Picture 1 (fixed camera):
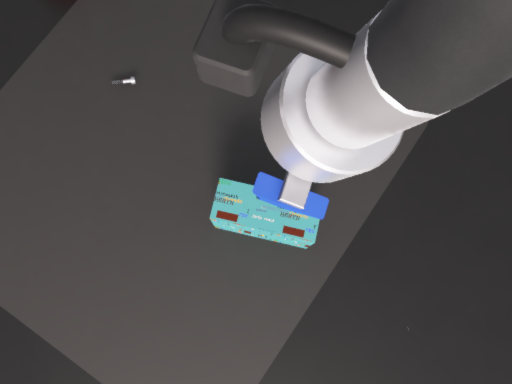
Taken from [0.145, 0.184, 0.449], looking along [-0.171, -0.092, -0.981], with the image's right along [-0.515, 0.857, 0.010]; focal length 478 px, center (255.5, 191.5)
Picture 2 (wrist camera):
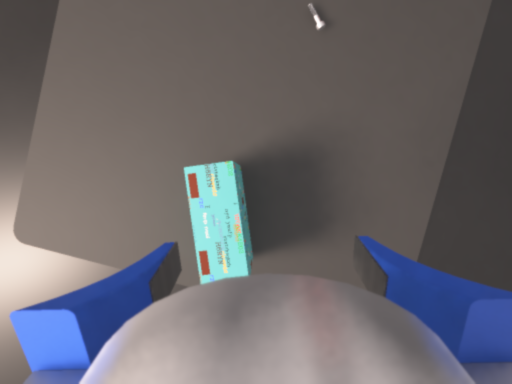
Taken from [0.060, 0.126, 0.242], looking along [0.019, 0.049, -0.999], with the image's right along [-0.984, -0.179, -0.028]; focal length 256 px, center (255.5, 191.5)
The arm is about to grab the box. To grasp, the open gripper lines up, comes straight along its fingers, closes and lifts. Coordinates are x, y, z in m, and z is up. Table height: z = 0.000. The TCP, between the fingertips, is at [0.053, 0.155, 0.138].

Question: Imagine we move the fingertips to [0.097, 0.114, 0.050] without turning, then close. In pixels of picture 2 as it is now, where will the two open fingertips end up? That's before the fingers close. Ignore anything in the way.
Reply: [170, 157] and [264, 153]

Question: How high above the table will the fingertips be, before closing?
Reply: 0.050 m

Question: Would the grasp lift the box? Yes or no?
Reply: Yes

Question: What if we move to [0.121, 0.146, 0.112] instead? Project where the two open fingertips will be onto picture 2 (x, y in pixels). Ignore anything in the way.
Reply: [71, 199] and [206, 194]

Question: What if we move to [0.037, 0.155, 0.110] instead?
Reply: [228, 246] and [366, 242]

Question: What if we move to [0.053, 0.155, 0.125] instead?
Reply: [189, 247] and [342, 242]

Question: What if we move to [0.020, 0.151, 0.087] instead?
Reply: [260, 234] and [378, 230]
